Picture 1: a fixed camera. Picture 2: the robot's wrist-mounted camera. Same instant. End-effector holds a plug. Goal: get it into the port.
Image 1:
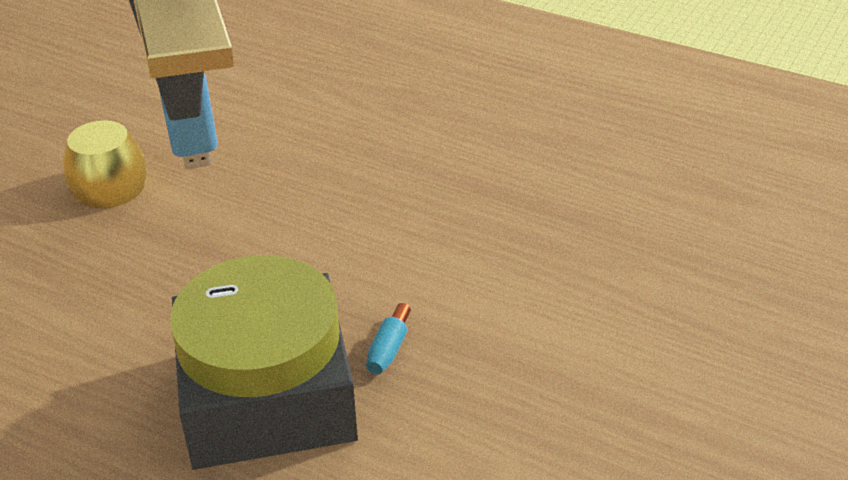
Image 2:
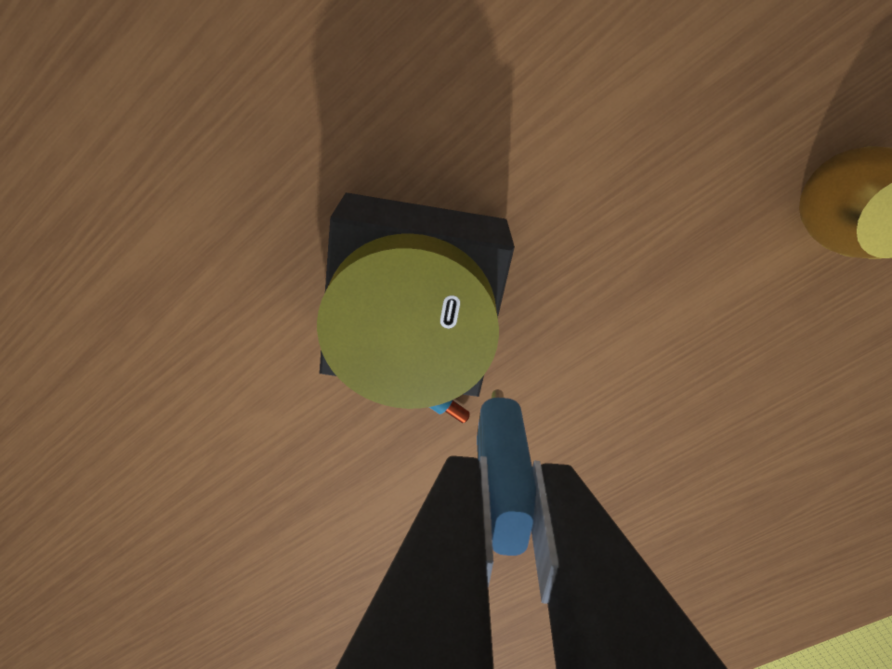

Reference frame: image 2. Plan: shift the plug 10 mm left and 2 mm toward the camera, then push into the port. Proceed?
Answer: Not yet. Twist the plug 4 degrees clockwise, as seen from its back end. Then make that move, and push it straight in.
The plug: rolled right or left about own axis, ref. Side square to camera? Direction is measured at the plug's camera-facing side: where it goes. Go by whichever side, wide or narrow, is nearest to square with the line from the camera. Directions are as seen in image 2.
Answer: Right
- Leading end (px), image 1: (198, 165)
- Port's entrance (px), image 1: (222, 291)
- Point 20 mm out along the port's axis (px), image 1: (213, 244)
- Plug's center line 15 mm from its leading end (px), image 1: (190, 126)
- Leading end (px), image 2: (495, 404)
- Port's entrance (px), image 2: (450, 312)
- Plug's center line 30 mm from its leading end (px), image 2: (508, 504)
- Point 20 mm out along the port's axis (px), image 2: (449, 346)
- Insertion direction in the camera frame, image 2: [0.02, -0.48, 0.88]
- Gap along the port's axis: 44 mm
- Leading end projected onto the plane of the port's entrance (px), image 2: (485, 314)
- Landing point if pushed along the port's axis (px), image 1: (217, 271)
